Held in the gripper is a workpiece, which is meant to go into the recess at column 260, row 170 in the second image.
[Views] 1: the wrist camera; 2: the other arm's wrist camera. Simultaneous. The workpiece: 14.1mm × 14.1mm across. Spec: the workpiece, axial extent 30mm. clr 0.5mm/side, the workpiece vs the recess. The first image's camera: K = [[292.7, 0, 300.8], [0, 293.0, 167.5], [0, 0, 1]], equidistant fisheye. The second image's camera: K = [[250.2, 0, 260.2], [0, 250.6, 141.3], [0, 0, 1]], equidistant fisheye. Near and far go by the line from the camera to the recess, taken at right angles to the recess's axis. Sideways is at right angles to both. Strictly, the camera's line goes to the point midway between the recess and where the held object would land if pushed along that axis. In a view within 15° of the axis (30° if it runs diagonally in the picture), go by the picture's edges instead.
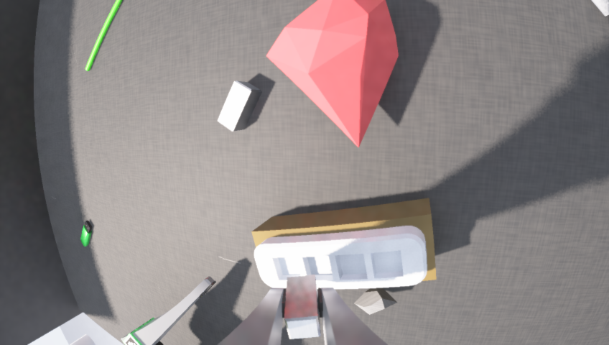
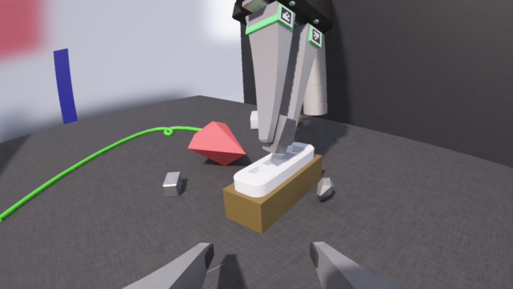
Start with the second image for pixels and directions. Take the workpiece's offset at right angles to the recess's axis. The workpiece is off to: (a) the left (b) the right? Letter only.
b
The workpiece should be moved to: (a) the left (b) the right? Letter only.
a
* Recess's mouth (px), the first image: (286, 269)
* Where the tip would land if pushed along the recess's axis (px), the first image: (310, 273)
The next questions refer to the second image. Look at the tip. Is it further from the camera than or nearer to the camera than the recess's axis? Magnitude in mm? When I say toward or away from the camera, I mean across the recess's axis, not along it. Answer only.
Further, 9.4 mm
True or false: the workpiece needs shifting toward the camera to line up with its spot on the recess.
True
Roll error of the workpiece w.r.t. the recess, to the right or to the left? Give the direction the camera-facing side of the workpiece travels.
Left
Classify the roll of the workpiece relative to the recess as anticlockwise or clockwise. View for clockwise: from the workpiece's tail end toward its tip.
Clockwise
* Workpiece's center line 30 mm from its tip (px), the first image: (303, 328)
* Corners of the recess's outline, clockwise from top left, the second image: (247, 171), (258, 165), (273, 169), (262, 176)
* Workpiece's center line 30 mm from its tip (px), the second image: (285, 117)
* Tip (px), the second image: (273, 151)
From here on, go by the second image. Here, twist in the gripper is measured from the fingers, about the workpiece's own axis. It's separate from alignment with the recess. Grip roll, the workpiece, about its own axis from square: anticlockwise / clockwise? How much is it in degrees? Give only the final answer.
Anticlockwise, 7°
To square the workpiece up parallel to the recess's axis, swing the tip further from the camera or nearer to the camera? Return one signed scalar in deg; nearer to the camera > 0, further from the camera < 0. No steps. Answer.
-10
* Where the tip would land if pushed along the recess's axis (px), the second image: (273, 165)
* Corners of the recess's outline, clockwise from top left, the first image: (272, 257), (295, 257), (301, 280), (278, 280)
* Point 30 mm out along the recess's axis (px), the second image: (258, 134)
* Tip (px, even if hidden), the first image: (302, 285)
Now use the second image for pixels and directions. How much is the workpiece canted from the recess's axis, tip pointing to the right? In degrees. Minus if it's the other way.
-20
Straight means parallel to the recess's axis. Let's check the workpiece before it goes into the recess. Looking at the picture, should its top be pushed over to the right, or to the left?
Left
